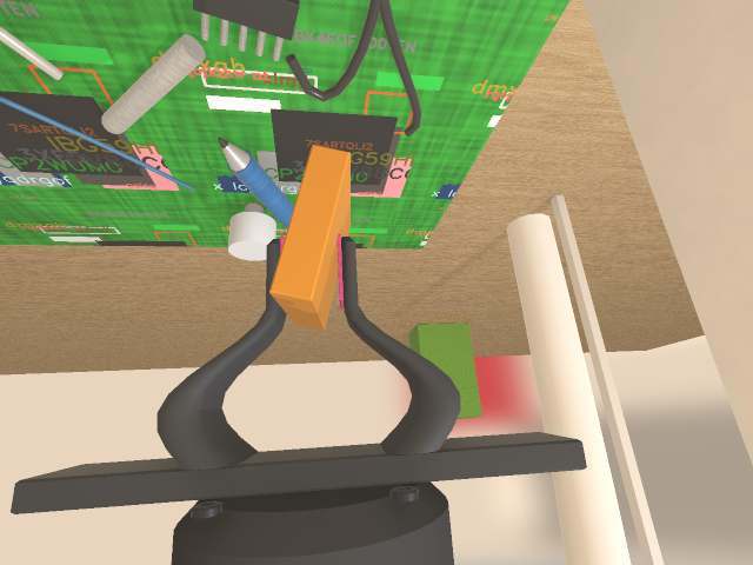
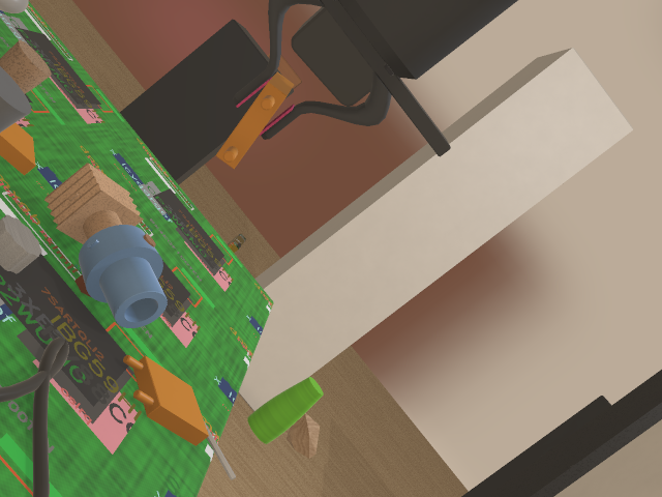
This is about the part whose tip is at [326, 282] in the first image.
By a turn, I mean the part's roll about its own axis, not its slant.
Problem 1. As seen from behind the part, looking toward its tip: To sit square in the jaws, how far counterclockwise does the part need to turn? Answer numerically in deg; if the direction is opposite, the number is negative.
+15
